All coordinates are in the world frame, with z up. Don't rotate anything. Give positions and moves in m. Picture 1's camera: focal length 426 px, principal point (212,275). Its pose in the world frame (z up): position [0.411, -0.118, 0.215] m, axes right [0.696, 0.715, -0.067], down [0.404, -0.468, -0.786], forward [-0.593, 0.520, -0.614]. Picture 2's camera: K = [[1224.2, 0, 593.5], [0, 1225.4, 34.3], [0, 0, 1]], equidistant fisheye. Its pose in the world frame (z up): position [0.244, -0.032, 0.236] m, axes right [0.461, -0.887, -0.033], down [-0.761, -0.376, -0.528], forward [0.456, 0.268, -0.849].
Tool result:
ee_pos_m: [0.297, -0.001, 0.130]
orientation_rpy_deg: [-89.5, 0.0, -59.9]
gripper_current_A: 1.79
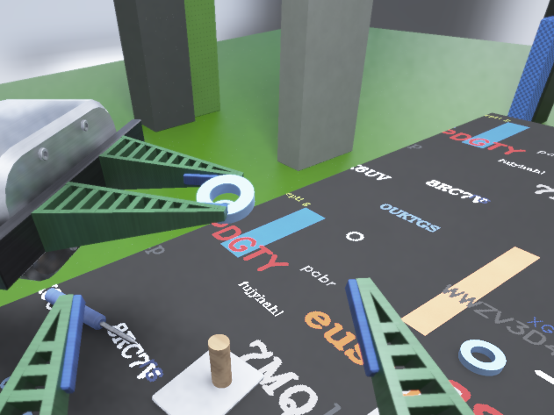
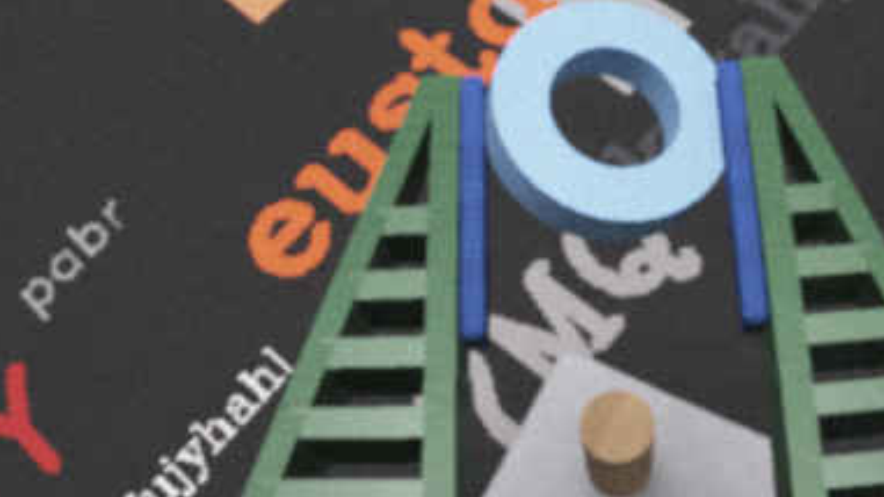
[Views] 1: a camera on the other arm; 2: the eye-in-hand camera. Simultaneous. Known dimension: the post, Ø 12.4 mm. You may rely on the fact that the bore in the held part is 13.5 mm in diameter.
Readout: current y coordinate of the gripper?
-0.001
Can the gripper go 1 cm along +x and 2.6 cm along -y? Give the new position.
[0.307, -0.027, 0.130]
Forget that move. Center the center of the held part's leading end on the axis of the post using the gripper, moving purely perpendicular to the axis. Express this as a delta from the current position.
[-0.008, -0.004, 0.000]
